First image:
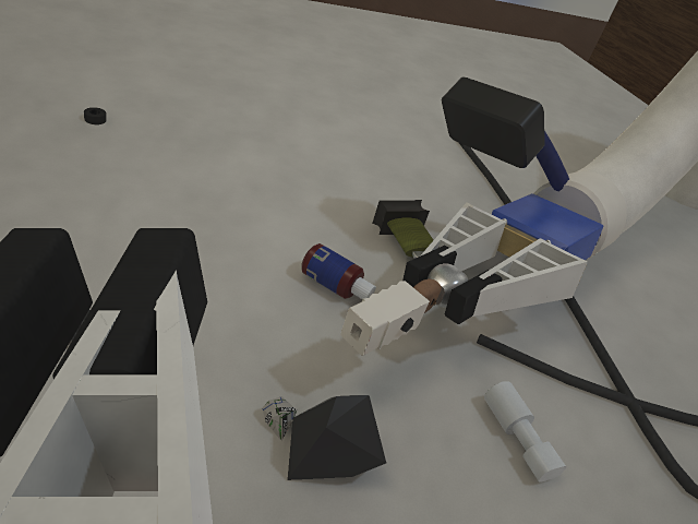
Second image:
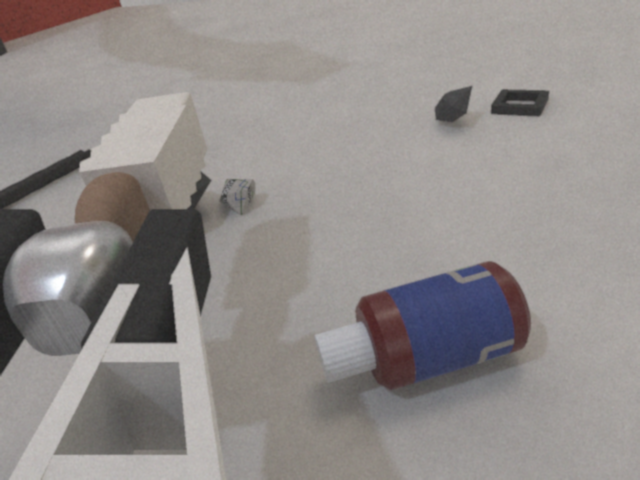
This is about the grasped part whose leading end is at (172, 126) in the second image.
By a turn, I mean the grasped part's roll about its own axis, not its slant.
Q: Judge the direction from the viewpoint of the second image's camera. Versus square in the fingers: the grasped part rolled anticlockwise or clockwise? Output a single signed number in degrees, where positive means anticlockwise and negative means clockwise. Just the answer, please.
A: +8.4

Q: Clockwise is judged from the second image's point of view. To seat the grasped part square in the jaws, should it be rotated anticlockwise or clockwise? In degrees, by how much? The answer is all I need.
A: 8.4° clockwise

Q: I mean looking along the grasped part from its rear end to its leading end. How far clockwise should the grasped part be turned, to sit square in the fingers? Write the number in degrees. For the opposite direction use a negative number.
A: +8.4
